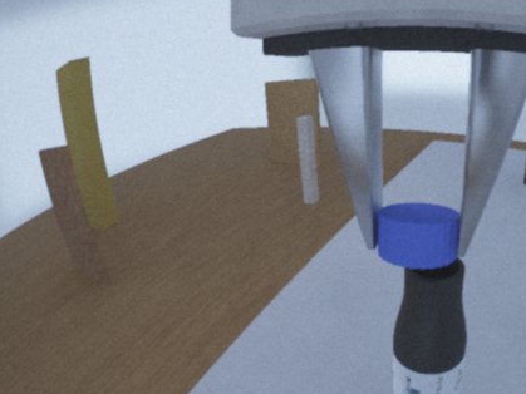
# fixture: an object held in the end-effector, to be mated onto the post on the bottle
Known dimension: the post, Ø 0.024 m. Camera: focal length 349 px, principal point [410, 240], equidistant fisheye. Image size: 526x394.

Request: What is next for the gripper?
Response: Tilt the object's tail end 9.3° toward the viewer, pivoting on its lower end. Move the object 7 mm to the right and 6 mm away from the viewer. Then push it straight on.
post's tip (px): [434, 264]
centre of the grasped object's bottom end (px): [417, 252]
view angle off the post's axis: 57.5°
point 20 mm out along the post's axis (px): [437, 218]
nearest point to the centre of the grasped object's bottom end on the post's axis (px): [436, 245]
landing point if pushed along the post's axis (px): [416, 272]
